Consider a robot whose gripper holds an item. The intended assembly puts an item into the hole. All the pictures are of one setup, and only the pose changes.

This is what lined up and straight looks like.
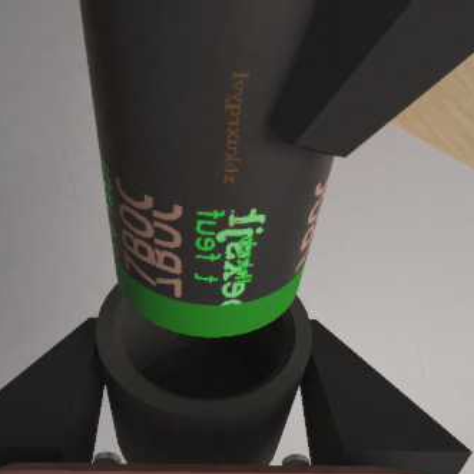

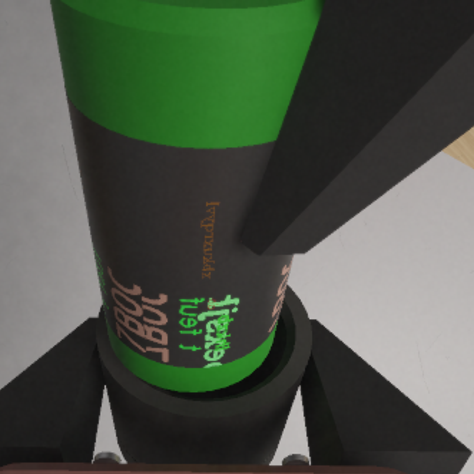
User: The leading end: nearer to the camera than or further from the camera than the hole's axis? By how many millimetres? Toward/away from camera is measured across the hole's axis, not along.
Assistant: Nearer, 2.3 mm
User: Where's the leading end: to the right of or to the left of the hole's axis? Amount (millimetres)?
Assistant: Left, 3.3 mm
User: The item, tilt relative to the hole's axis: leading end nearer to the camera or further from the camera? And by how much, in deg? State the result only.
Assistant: 0°
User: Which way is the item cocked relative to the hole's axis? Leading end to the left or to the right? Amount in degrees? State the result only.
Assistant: 0°
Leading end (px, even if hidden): [191, 327]
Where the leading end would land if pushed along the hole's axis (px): [191, 329]

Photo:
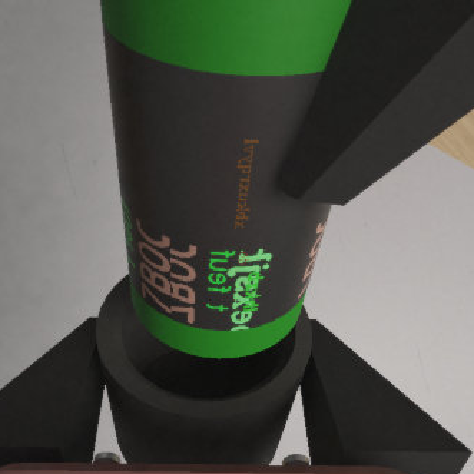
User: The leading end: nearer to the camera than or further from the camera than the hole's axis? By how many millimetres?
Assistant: Further, 1.9 mm
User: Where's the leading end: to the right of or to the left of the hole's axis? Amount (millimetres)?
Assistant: Right, 2.4 mm
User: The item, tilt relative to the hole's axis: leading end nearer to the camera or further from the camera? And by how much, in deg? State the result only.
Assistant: 0°
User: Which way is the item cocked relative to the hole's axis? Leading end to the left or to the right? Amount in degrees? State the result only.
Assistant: 0°
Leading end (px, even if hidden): [216, 296]
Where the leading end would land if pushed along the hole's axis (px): [214, 318]
